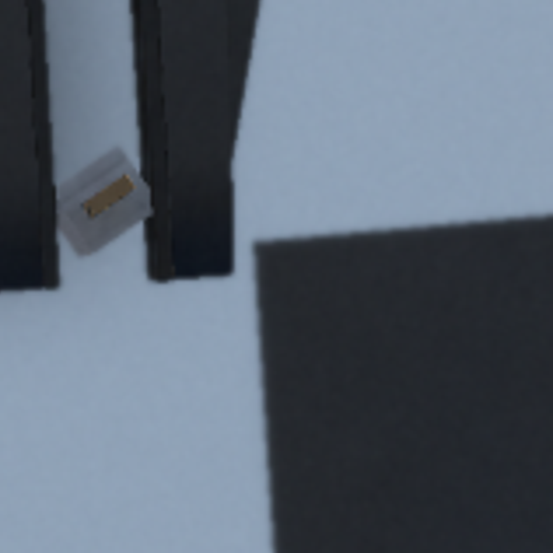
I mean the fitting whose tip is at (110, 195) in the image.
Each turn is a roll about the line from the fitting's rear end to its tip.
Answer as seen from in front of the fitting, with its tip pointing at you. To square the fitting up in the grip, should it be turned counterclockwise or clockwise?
clockwise
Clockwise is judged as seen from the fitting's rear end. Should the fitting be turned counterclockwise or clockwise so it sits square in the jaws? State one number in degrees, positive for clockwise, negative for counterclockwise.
-31.0
